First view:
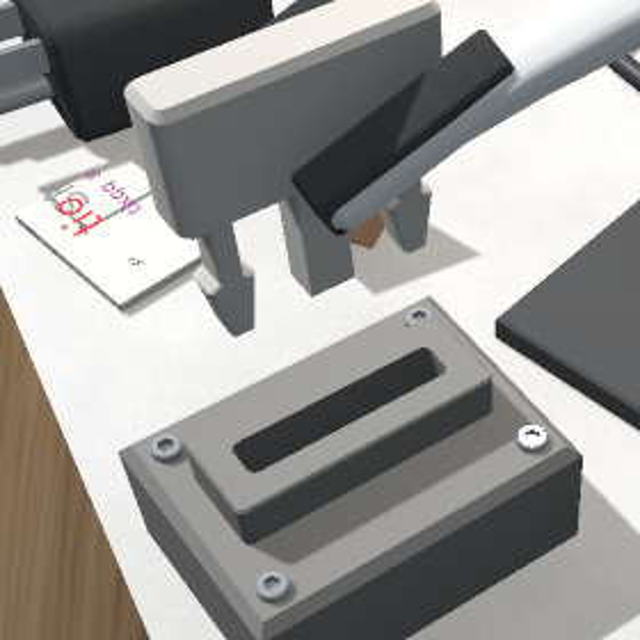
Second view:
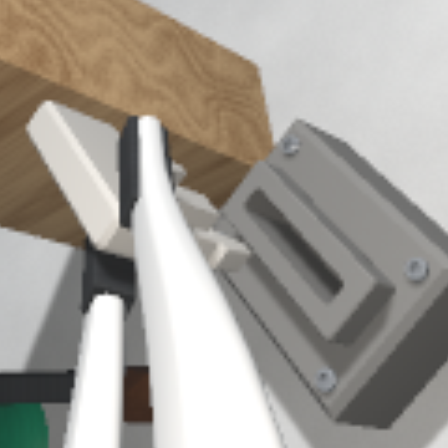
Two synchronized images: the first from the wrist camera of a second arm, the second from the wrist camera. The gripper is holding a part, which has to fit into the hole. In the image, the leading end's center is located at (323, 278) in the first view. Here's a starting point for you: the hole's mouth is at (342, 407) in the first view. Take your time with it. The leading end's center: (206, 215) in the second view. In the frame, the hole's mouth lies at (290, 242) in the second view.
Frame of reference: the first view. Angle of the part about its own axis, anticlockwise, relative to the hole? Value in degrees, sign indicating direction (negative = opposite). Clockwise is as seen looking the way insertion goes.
0
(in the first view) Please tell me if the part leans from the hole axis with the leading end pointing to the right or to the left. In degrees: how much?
0°
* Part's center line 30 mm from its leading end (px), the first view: (292, 79)
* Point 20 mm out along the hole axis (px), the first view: (326, 308)
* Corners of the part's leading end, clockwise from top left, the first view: (213, 314), (406, 223), (427, 244), (234, 338)
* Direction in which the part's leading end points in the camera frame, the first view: [-0.06, 0.56, 0.83]
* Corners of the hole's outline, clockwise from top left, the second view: (257, 185), (346, 283), (327, 307), (241, 207)
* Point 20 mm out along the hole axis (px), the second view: (228, 220)
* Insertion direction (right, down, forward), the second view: [0.72, 0.33, 0.61]
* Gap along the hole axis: 26.0 mm
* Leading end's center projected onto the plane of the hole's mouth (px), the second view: (288, 244)
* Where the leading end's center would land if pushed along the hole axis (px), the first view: (343, 410)
